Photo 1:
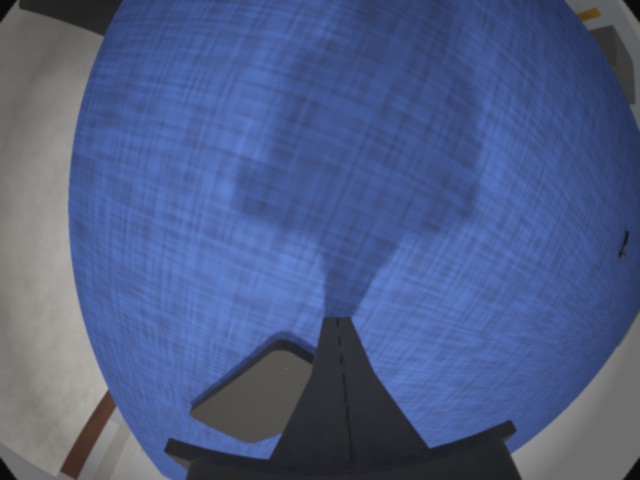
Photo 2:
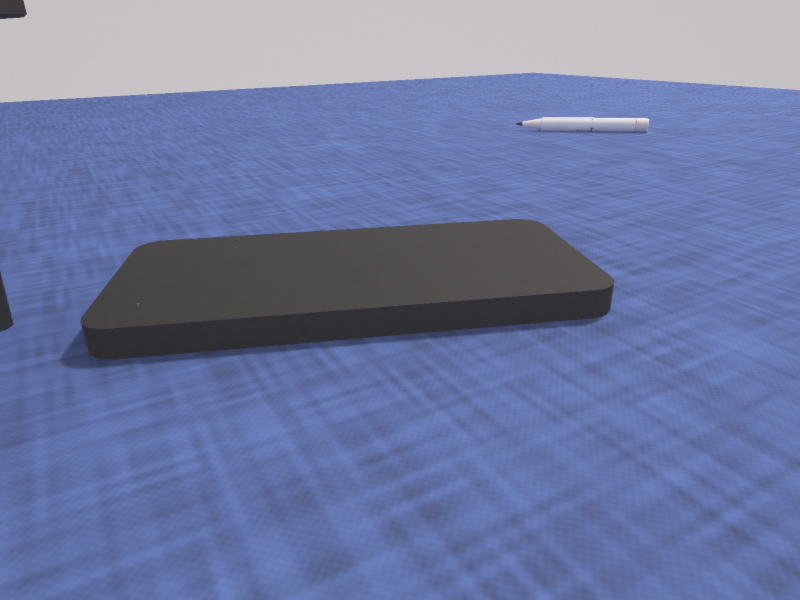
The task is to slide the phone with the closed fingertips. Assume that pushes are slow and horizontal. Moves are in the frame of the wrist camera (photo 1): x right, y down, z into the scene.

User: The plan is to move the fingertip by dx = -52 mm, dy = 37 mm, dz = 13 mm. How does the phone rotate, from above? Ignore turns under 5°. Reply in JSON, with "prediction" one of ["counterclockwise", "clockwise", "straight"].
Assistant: {"prediction": "counterclockwise"}

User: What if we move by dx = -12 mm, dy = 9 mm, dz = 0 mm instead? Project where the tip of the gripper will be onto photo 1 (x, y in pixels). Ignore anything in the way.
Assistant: (313, 341)

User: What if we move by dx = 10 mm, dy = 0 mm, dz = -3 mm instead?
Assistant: (356, 326)

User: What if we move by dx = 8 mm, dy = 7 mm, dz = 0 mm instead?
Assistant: (351, 337)
